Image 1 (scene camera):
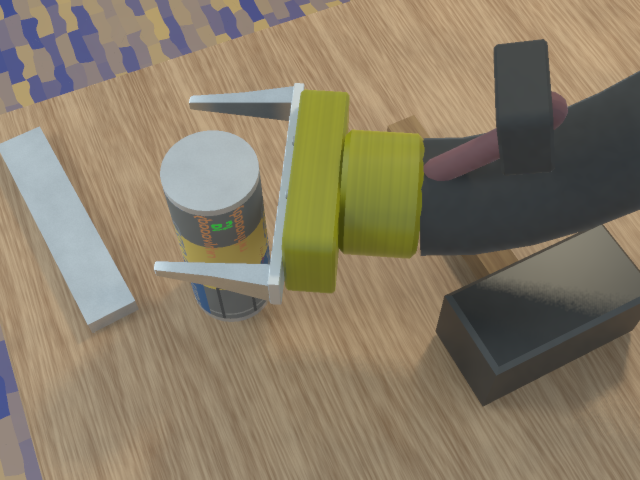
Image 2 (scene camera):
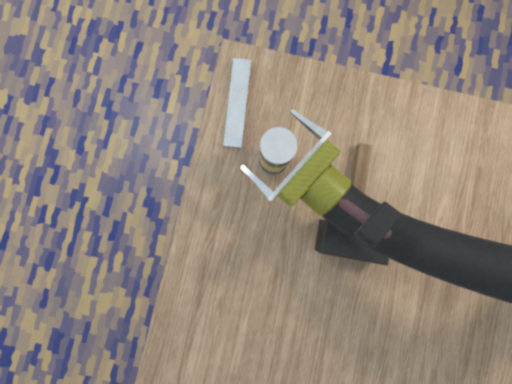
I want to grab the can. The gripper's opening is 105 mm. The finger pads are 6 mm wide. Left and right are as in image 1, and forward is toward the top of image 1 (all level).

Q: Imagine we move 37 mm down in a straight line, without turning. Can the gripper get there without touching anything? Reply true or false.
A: true
